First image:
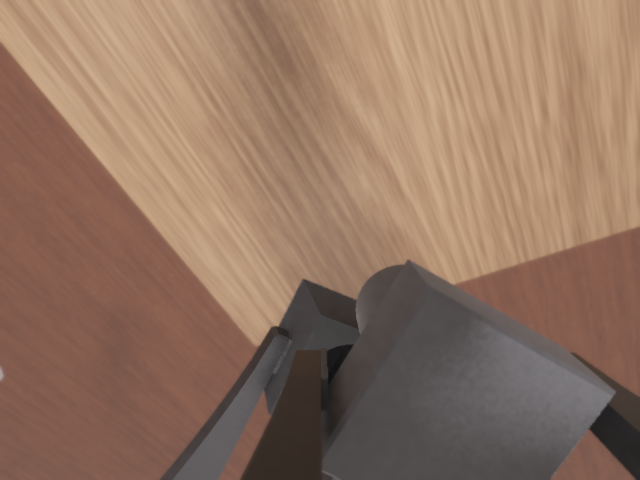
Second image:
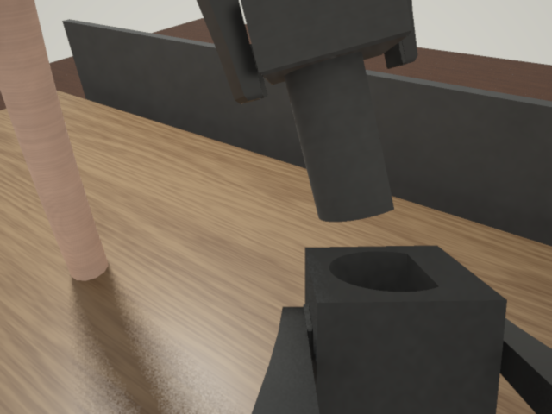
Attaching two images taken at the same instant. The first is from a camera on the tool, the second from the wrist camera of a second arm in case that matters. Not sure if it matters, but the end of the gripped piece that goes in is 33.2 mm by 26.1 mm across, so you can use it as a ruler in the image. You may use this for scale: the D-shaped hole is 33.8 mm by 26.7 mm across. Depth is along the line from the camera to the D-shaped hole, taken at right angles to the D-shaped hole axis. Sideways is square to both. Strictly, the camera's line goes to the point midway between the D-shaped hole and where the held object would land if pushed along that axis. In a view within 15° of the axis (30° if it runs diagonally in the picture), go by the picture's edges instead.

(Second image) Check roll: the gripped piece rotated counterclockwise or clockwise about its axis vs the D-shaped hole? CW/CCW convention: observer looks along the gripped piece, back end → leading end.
Clockwise

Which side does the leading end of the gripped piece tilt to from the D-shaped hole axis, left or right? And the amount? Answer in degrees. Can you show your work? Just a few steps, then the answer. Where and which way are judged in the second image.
Leading end at (361, 207)
50 mm back along its center line: (331, 72)
If it were straight, that would be at (365, 67)
The difference has a component of 32.9 px left
At about 2.88 px/mm, that's 32.9 / 2.88 = 11.4 mm
Its back end leans asin(11.4 / 50) = 13° that way, so its leading end points right
Final answer: Right, 13 deg

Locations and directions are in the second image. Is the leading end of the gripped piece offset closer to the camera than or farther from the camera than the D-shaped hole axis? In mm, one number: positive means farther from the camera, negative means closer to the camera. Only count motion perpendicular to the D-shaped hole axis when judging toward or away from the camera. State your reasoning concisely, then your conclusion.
The second image: leading end at (361, 207), D-shaped hole at (387, 268)
The first image: leading end at (401, 309), D-shaped hole at (345, 382)
Let g be the gap along the axis, d the offset away from the second image's camera, and s the offset to the right in the second image
s ≈ -8.9 mm
In the second image it looks 22.2 mm out along the axis: 0.94 g + 0.33 d + 0.01 s = 22.2
In the first image it looks 29.5 mm across the axis (right is positive): 0.89 d + 0.46 s = 29.5
Solving: g = 10.5 mm, d = 37.7 mm
Final answer: 37.7
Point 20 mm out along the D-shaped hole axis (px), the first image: (359, 414)
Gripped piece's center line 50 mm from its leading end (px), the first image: (433, 373)
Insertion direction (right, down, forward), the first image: [-0.21, -0.30, 0.93]
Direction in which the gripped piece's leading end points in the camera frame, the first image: [-0.01, -0.20, 0.98]
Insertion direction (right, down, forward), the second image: [0.02, 0.98, 0.20]
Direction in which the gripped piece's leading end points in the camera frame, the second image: [0.25, 0.95, 0.19]
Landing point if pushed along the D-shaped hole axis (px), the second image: (360, 233)
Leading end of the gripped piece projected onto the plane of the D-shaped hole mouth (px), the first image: (391, 297)

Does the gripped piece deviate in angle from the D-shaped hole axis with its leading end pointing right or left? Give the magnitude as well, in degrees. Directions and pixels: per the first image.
Right, 7 deg
